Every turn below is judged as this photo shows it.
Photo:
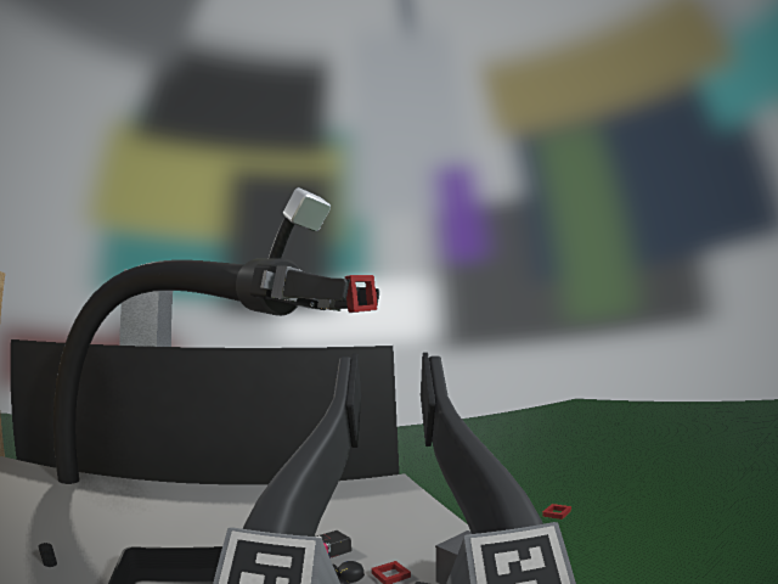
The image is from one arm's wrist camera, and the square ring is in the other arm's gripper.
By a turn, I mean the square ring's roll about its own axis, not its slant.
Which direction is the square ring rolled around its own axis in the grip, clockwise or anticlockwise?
anticlockwise
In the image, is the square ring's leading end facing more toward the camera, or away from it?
toward
